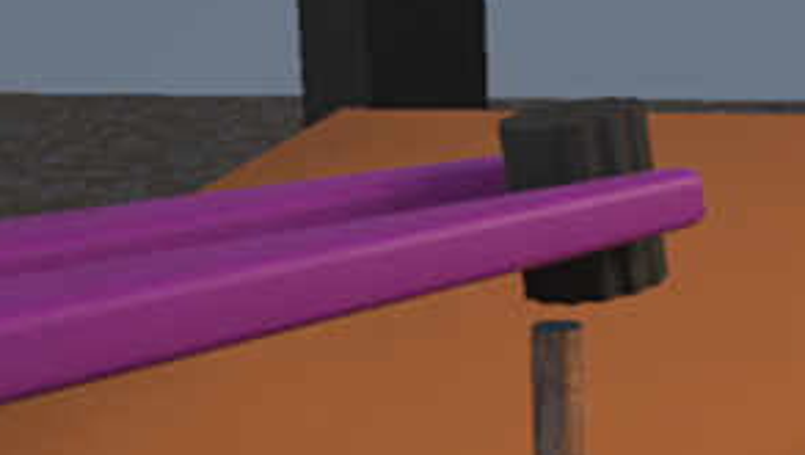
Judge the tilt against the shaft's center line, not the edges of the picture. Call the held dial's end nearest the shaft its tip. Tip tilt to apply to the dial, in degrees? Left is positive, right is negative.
+8°
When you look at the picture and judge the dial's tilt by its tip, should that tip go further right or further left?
The tip should go further left.
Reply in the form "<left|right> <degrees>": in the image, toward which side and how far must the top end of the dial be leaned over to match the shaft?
right 8
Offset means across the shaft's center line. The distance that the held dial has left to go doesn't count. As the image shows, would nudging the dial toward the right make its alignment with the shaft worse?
Yes
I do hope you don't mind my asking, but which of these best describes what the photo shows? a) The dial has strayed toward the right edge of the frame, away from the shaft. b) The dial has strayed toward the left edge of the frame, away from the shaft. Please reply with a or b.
a
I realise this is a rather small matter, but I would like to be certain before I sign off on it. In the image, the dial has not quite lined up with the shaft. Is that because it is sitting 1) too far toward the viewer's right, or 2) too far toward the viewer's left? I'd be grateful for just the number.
1
